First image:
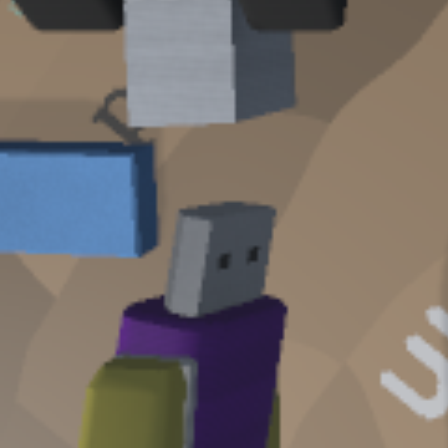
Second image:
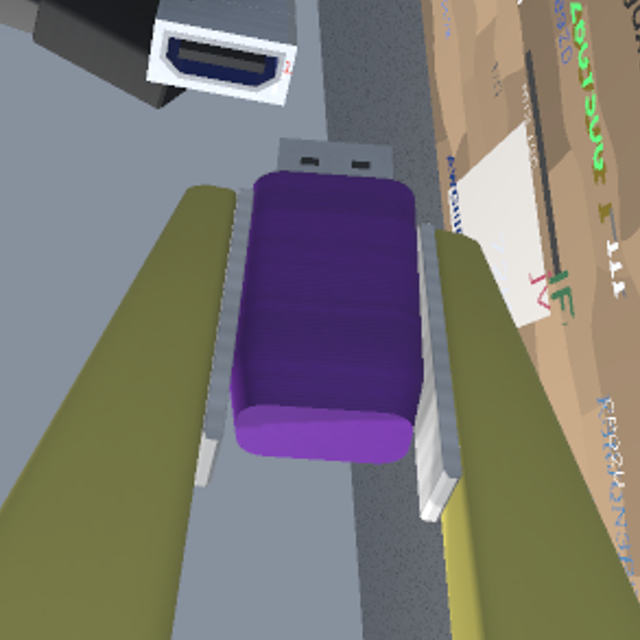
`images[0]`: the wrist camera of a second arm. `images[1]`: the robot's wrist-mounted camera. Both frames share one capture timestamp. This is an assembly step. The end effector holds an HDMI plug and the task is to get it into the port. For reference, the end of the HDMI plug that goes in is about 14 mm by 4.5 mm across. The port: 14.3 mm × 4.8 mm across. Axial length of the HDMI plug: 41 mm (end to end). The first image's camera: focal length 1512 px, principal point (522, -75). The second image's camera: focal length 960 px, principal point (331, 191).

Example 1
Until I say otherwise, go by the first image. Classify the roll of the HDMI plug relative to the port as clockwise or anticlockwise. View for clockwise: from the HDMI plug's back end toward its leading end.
Anticlockwise
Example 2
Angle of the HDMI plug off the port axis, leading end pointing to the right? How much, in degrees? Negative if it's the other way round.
11
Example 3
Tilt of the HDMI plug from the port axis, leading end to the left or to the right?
Right
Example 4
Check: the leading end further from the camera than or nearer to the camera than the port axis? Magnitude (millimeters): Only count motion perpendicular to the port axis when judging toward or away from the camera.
16.4 mm further
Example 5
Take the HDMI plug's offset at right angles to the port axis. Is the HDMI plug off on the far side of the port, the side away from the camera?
Yes
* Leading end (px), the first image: (224, 208)
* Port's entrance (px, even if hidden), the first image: (218, 116)
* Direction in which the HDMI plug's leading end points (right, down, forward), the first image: [0.14, -0.99, 0.07]
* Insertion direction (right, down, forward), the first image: [-0.05, -1.00, 0.05]
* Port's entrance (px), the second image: (221, 63)
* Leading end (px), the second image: (334, 154)
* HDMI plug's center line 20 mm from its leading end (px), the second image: (330, 272)
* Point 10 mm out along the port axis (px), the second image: (217, 99)
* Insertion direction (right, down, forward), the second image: [-0.05, -0.54, 0.84]
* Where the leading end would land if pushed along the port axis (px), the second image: (330, 117)
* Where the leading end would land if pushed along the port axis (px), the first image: (220, 106)
